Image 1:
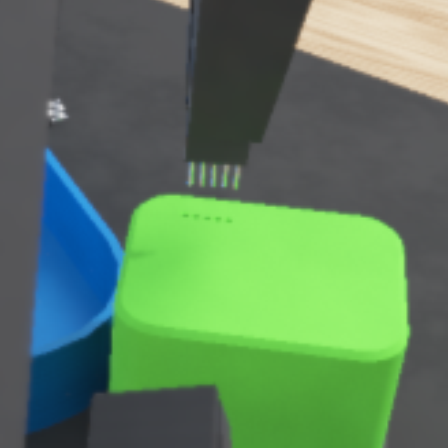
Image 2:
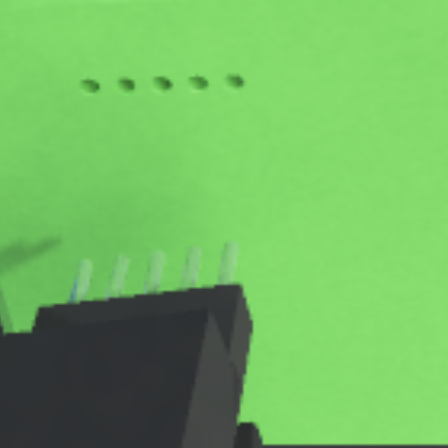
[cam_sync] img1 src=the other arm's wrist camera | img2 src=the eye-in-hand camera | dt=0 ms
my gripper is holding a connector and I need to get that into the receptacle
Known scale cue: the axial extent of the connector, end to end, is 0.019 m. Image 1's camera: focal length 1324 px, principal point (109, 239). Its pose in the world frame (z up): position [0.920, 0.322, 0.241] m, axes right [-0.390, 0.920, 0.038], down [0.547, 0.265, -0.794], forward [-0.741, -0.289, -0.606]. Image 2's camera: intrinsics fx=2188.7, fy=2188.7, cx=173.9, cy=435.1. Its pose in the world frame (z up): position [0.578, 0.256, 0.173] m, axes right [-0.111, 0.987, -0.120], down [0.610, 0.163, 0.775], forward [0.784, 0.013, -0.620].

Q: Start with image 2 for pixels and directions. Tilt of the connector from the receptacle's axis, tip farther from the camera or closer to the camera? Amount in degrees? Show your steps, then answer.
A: Tip at (158, 256)
10 mm back along its center line: (137, 353)
If it were straight, that would be at (138, 368)
The difference has a component of 13.7 px closer to the camera
At about 10.05 px/mm, that's 13.7 / 10.05 = 1.4 mm
Its rear end leans asin(1.4 / 10) = 8° that way, so its tip points farther from the camera
Final answer: 8 degrees farther
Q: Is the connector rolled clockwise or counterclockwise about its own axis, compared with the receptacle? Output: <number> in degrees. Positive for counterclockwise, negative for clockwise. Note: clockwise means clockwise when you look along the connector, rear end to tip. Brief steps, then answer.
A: Across its tip, its midline runs from (79, 265) to (238, 246)
Matched to the receptacle, that would run from (77, 257) to (239, 254)
So it's rolled about 7° counterclockwise
Final answer: 7
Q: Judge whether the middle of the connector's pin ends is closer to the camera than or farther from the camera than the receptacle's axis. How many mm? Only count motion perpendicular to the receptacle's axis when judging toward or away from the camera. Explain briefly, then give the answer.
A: Image 2: tip at (158, 256), receptacle at (161, 85)
Image 1: tip at (212, 185), receptacle at (206, 217)
Let g be the gap along the axis, d the offset away from image 2's camera, and s the offset to the right in image 2
s ≈ 1.8 mm
In image 2 it looks 11.2 mm out along the axis: 0.68 g + 0.73 d - 0.01 s = 11.2
In image 1 it looks 7.2 mm out along the axis: 0.81 g - 0.56 d - 0.17 s = 7.2
Solving: g = 12.1 mm, d = 4.1 mm
Final answer: 4.1 mm farther
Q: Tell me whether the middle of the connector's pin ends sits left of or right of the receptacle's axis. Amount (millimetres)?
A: 1.8 mm right
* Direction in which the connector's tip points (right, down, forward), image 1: [-0.07, 0.87, 0.49]
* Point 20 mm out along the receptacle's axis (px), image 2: (122, 298)
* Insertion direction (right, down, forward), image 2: [0.12, -0.78, 0.62]
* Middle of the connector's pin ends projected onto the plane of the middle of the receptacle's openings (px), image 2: (179, 131)
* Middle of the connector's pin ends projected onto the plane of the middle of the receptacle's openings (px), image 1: (207, 229)
